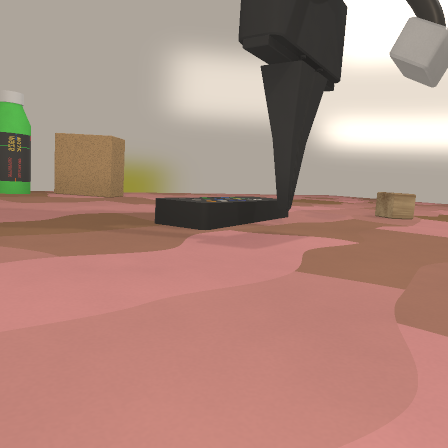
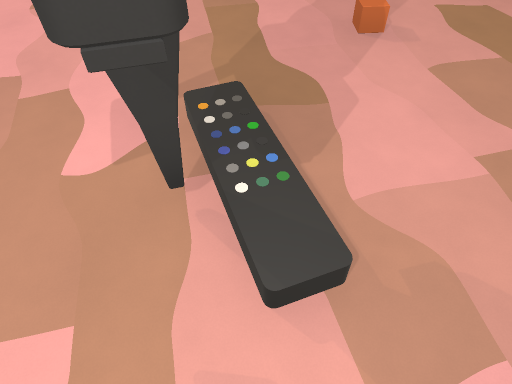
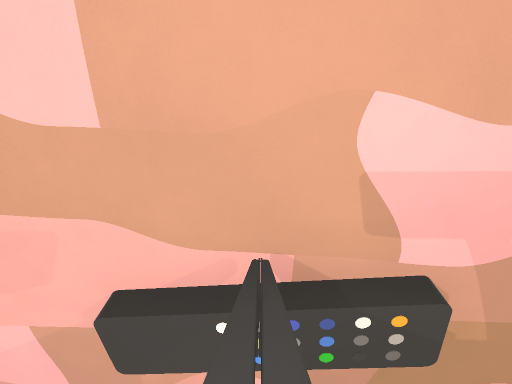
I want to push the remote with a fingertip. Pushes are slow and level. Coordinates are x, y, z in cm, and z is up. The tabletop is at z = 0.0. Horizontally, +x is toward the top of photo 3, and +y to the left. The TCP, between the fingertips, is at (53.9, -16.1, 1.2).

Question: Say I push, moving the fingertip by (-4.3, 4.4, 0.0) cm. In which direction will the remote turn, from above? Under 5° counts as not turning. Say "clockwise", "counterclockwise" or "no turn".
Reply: counterclockwise
